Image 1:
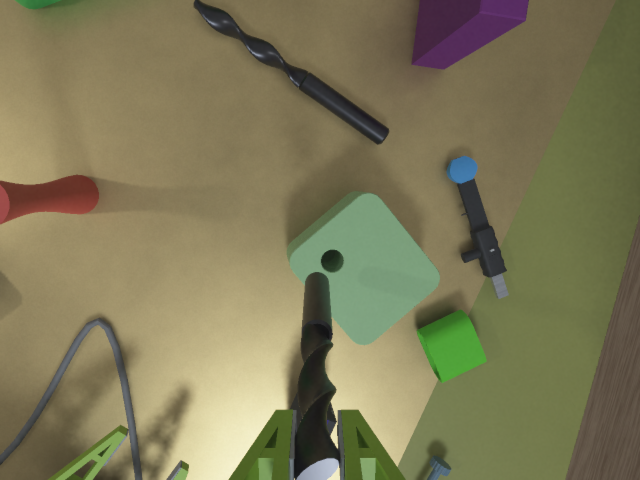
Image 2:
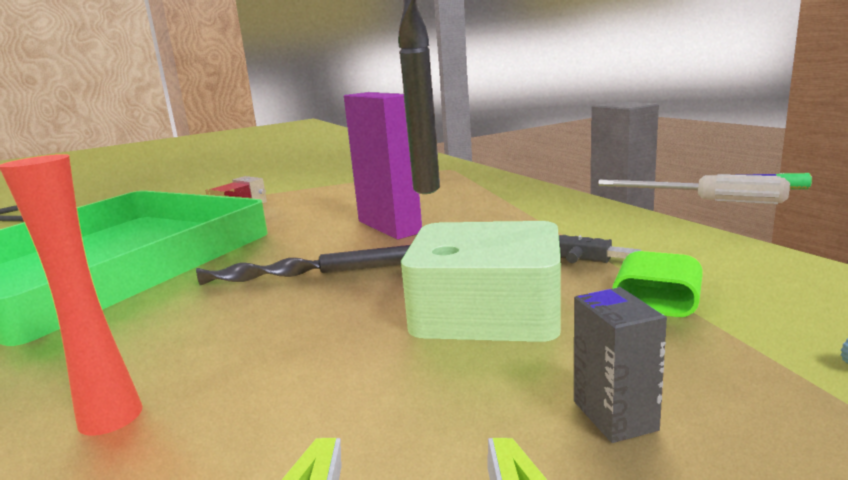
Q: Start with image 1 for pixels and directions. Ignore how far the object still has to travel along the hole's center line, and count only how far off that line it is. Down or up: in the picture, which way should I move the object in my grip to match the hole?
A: up
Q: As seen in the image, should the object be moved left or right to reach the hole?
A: Right
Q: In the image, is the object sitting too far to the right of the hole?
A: No
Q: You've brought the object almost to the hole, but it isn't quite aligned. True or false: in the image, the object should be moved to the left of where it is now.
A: False
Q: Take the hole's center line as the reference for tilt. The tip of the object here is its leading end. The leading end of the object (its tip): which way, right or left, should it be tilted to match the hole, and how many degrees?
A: Left, 6°
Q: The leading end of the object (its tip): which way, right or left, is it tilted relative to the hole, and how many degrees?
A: Right, 6°
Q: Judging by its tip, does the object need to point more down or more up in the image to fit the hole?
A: down
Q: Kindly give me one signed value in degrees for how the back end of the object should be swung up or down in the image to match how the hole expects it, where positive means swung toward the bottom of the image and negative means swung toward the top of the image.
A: -7°
